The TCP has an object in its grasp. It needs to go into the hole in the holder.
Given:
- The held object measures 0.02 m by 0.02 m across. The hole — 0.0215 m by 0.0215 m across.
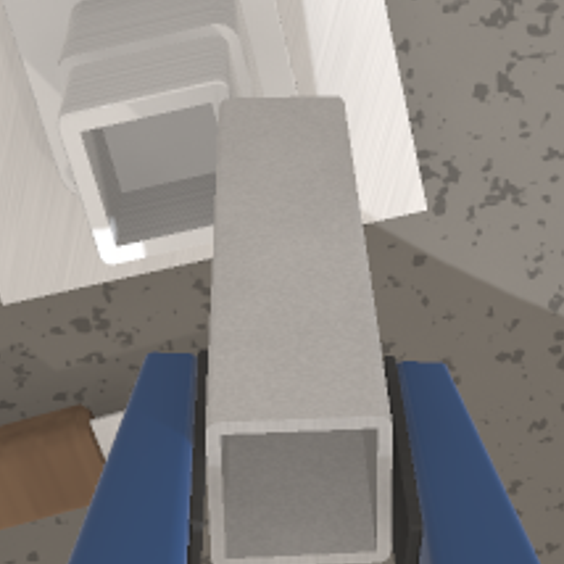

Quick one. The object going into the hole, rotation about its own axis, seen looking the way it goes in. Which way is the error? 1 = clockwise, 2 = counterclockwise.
1
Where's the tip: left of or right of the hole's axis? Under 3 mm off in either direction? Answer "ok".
right
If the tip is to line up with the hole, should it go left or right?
left
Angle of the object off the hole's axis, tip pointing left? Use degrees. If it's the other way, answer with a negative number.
-1
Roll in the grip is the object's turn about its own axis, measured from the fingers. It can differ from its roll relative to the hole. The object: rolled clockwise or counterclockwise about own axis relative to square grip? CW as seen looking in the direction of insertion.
counterclockwise
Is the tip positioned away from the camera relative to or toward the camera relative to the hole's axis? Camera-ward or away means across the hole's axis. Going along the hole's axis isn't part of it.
toward
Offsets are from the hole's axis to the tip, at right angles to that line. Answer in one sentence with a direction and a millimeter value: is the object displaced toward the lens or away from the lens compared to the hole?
It is displaced 4 mm toward the lens.
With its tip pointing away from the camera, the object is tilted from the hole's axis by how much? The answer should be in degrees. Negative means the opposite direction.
0
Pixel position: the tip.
(283, 153)
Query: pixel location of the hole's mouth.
(162, 176)
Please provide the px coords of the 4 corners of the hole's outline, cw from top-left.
(79, 131), (211, 102), (242, 218), (116, 246)
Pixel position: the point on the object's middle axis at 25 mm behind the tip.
(286, 226)
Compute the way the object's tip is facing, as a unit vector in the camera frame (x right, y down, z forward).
[-0.08, -0.43, 0.90]
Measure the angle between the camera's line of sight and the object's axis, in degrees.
25
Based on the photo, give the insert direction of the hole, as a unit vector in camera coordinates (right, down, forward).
[-0.10, -0.42, 0.90]
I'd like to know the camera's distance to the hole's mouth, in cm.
24.2 cm
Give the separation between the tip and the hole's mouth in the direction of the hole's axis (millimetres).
1
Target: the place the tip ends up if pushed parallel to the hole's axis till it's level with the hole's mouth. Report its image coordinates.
(283, 151)
